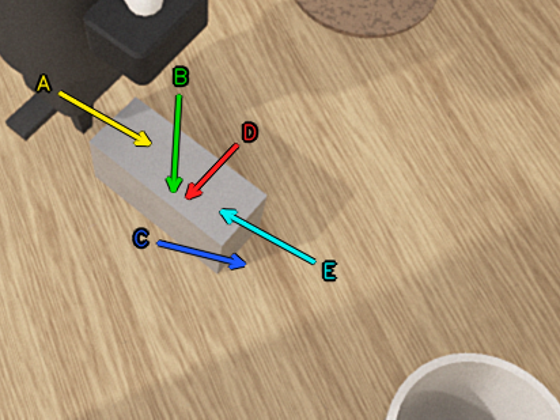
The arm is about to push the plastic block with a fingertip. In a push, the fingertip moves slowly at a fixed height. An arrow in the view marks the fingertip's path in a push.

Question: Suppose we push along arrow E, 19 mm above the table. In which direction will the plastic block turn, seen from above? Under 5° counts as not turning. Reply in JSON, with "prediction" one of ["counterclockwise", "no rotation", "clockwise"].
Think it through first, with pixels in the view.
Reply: The push goes from (313, 261) to (222, 211).
In the view, it goes mostly left.
The center of mass is at (176, 185).
The push's line passes through the center of mass.
Pushing left, through the center of mass, slides it with almost no turn.
Answer: {"prediction": "no rotation"}
